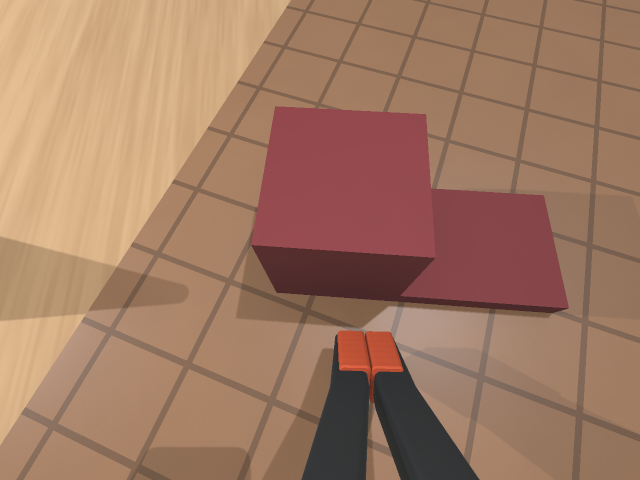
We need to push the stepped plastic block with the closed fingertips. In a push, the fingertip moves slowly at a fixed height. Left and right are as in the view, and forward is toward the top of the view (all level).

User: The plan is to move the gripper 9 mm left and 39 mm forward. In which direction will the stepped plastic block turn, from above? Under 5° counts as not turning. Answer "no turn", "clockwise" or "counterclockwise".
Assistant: clockwise

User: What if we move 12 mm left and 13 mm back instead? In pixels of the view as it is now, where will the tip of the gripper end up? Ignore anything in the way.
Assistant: (330, 388)
